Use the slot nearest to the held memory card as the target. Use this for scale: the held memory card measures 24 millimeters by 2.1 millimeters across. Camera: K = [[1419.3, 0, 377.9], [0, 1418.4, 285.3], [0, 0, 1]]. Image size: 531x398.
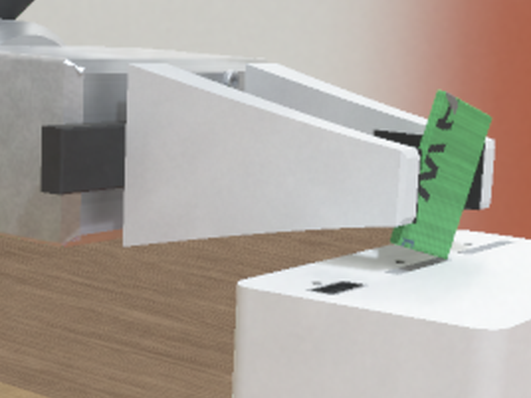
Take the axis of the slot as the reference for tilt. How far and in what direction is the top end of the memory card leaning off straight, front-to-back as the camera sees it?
9° away from the camera
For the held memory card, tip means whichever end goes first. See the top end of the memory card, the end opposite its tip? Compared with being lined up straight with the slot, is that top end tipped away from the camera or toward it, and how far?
Away from the camera, 9 degrees.
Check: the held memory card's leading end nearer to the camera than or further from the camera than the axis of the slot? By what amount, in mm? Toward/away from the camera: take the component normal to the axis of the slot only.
Can't tell exactly from this view: somewhere between 4.0 mm nearer and 6.0 mm further. A closer look or another angle would help.
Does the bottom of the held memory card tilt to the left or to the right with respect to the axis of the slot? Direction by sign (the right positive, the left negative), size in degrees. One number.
-14
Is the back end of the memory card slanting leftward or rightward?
It slants rightward.
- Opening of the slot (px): (419, 265)
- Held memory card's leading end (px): (419, 251)
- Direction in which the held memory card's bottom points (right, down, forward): [-0.30, 0.95, 0.04]
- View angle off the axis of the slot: 80°
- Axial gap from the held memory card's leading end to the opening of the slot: 3.1 mm
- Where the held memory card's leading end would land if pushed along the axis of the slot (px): (418, 266)
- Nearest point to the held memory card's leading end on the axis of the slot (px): (420, 250)
